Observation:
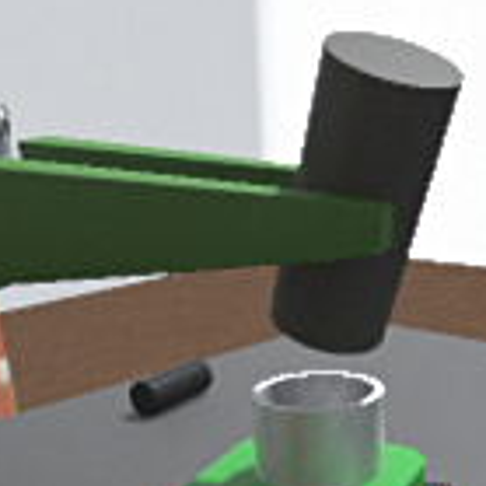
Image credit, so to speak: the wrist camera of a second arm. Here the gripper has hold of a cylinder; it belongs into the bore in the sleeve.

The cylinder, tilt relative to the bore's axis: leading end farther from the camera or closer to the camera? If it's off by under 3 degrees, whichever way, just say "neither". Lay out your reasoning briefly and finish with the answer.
If it were straight, the cylinder would be seen about 78° from end-on
It's seen about 64° from end-on
Its top leans 78 - 64 = 14° closer to the camera, so its leading end points farther from the camera
Answer: farther

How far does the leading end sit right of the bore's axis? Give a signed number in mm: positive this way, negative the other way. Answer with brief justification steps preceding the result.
Leading end at (326, 322), bore at (317, 390)
Gap along the axis ≈ 15.1 mm
Pushed straight in, it lands at (327, 393)
Its miss has a component of 9.7 px right
Scale that way ≈ 4.35 px/mm
Offset = 9.7 / 4.35 = 2.2 mm
Answer: 2.2

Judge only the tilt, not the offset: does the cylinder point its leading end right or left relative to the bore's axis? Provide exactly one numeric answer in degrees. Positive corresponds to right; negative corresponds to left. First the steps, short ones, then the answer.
Leading end at (326, 322)
30 mm back along its center line: (365, 171)
If it were straight, that would be at (326, 159)
The difference has a component of 37.8 px right
At about 5.15 px/mm, that's 37.8 / 5.15 = 7.3 mm
Its top leans asin(7.3 / 30) = 14° that way, so its leading end points left
Answer: -14

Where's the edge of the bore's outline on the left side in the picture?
(260, 392)

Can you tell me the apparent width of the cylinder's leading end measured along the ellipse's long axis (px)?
118 px

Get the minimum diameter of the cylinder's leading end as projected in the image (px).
58 px

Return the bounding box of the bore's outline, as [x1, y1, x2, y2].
[260, 374, 374, 408]
